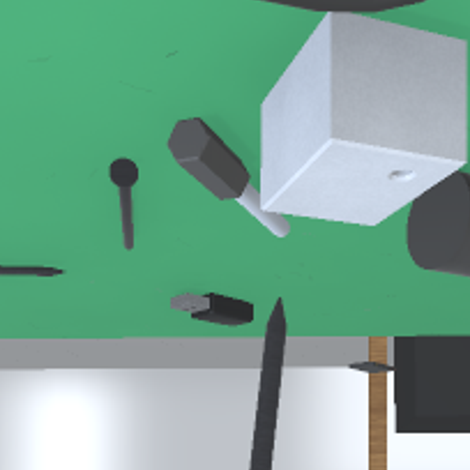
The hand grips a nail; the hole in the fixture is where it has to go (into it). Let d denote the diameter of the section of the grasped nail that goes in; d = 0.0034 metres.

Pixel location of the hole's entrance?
(402, 175)
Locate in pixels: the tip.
(279, 297)
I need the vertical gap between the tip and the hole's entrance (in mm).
29.5 mm
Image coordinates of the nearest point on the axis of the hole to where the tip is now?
(402, 327)
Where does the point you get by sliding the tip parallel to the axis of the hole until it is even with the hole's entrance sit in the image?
(280, 119)
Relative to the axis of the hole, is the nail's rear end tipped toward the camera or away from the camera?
toward
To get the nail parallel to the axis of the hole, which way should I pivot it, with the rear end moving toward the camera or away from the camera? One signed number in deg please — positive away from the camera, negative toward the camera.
+13.1
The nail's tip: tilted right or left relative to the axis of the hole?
right
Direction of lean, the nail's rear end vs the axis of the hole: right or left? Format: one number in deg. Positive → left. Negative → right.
+4.6
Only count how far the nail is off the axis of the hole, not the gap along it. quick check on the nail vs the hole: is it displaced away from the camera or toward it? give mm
toward the camera, 24.5 mm
